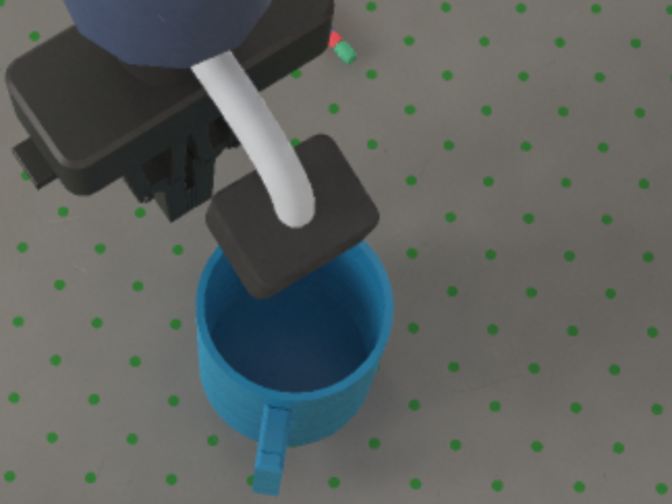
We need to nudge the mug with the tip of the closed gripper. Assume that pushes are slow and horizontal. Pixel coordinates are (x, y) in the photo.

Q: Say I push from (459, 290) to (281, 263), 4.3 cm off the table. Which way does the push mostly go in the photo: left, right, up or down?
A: left

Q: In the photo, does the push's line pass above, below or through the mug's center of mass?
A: Above it

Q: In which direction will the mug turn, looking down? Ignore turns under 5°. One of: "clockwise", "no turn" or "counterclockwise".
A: counterclockwise
